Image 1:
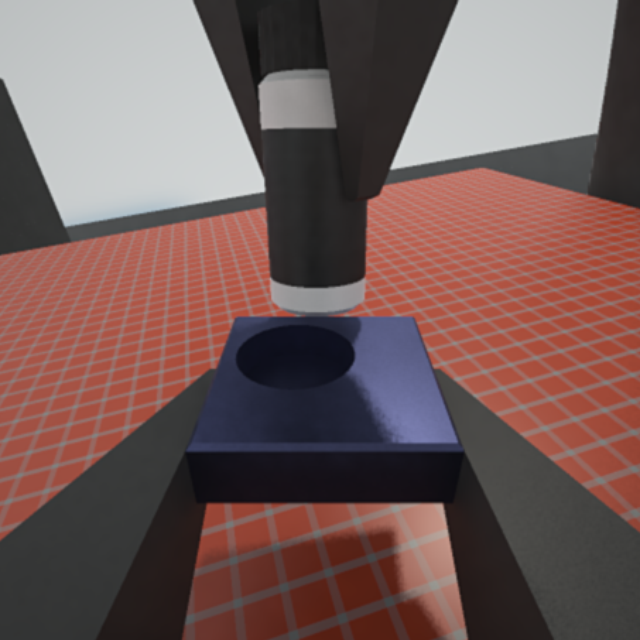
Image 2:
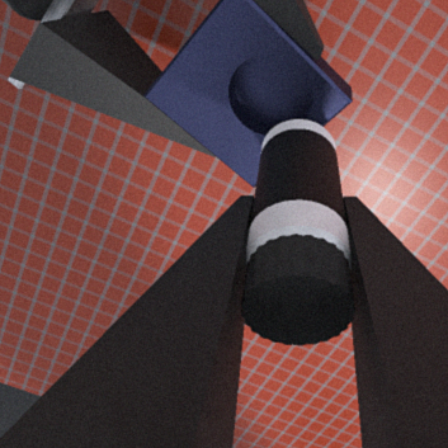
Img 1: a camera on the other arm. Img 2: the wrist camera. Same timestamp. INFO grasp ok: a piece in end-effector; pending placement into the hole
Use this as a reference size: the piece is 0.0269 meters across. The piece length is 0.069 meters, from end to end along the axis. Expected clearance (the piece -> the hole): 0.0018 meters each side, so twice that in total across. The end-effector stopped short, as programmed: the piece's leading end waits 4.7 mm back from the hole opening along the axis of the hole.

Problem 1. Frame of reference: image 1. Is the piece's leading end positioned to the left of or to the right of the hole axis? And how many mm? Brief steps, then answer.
Leading end at (318, 302), hole at (295, 353)
Gap along the axis ≈ 4.7 mm
Pushed straight in, it lands at (318, 317)
Its miss has a component of 23.2 px to the right
Scale that way ≈ 3.63 px/mm
Offset = 23.2 / 3.63 = 6.4 mm
Final answer: Right, 6.4 mm

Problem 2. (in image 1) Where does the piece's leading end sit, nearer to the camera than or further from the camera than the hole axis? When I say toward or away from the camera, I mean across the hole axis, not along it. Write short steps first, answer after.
Image 1: leading end at (318, 302), hole at (295, 353)
Image 2: leading end at (298, 149), hole at (270, 97)
Let g be the gap along the axis, d the offset away from image 1's camera, and s the offset to the right in image 1
s ≈ 6.4 mm
In image 1 it looks 14.5 mm out along the axis: 0.84 g + 0.54 d - 0.02 s = 14.5
In image 2 it looks 17.0 mm across the axis (right is positive): 0.96 d - 0.29 s = 17.0
Solving: g = 4.8 mm, d = 19.6 mm
Final answer: Further

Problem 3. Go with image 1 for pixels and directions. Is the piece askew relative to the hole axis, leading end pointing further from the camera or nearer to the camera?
Nearer

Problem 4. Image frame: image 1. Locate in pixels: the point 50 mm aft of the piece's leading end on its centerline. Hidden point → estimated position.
(315, 109)

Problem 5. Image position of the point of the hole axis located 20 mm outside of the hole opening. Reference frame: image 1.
(293, 281)

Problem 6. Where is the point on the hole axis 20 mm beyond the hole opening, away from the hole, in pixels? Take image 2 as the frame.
(260, 119)

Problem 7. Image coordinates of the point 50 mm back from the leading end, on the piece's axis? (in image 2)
(298, 250)

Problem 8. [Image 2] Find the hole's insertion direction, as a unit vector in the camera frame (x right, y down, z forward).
[0.10, -0.50, 0.86]

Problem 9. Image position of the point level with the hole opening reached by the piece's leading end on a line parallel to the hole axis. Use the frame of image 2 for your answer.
(299, 143)

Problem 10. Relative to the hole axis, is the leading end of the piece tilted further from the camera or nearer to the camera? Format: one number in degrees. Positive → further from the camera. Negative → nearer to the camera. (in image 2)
-3
